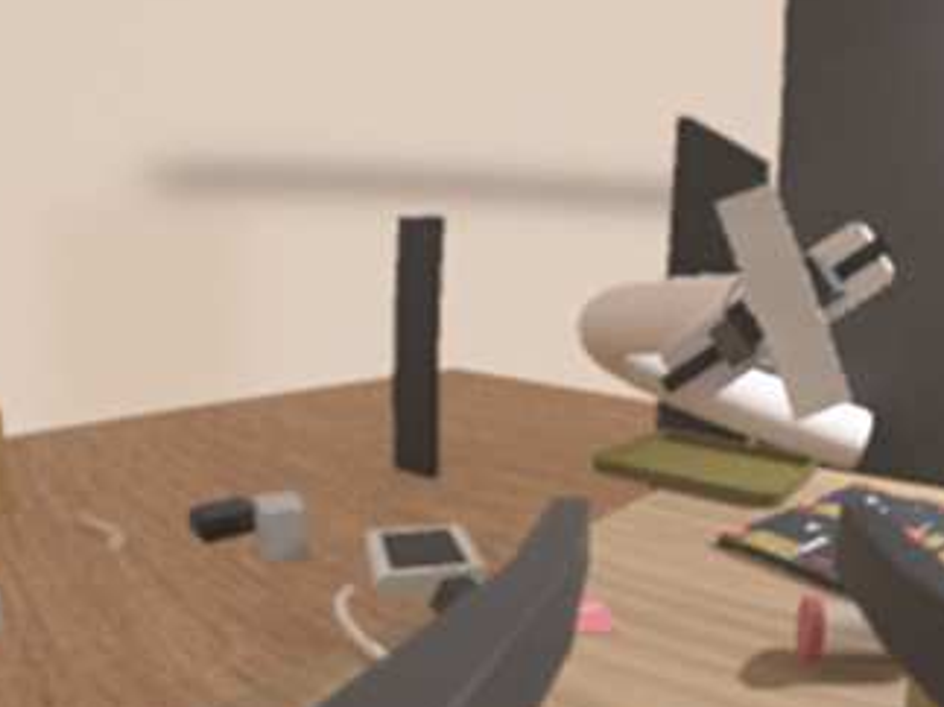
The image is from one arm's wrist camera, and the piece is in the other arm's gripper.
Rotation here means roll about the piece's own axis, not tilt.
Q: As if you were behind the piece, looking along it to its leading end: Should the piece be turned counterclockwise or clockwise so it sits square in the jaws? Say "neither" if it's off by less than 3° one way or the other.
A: clockwise
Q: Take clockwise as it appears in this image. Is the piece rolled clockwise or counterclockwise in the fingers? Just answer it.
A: clockwise
